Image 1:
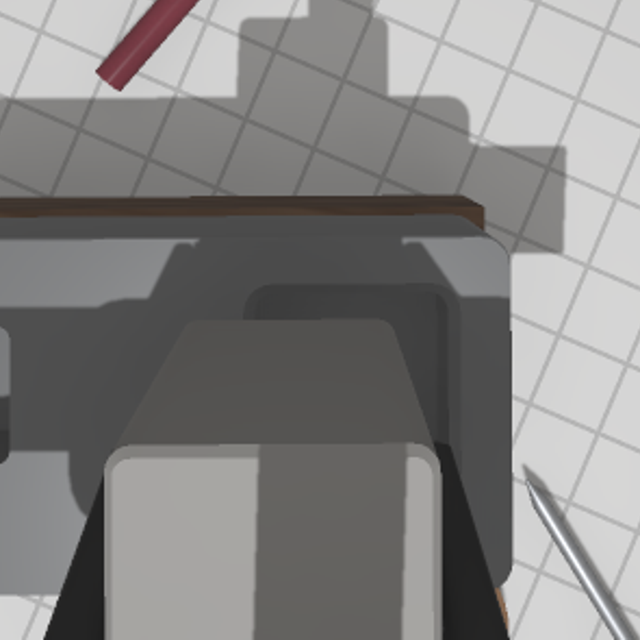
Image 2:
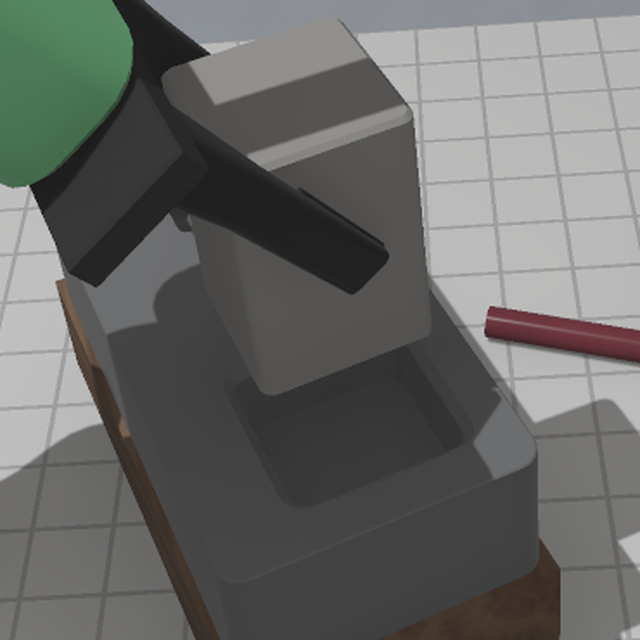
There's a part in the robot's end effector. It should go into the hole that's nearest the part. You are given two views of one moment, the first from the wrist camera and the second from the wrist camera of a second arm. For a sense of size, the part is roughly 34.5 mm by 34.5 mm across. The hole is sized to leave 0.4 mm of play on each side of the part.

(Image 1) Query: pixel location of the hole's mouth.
x=352, y=393

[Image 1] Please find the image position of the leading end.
x=288, y=424

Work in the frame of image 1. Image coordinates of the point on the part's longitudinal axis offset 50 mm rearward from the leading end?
x=274, y=602

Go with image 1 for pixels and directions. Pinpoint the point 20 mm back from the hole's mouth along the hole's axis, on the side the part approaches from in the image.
x=357, y=433

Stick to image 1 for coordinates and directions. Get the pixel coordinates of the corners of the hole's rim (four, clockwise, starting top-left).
x=254, y=295, x=449, y=294, x=450, y=490, x=255, y=492

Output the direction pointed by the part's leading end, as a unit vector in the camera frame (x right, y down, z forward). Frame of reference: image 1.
[0.00, 0.00, 1.00]

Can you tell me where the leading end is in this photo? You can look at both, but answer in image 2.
x=316, y=310

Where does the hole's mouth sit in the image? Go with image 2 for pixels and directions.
x=346, y=405

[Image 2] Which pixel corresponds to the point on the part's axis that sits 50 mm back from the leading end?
x=285, y=104

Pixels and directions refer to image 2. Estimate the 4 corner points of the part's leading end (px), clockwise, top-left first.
x=208, y=286, x=360, y=231, x=430, y=334, x=268, y=397

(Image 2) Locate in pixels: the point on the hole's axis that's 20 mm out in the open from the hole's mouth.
x=337, y=332

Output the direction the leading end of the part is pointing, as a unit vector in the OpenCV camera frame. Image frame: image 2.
[0.08, 0.76, 0.64]

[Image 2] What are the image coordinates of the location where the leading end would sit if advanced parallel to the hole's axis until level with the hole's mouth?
x=324, y=367

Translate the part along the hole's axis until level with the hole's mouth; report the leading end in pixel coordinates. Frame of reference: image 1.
x=291, y=392

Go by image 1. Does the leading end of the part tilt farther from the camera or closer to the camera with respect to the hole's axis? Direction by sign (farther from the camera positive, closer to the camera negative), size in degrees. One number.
-1

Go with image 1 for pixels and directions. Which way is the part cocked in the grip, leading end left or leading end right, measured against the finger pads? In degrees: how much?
0°
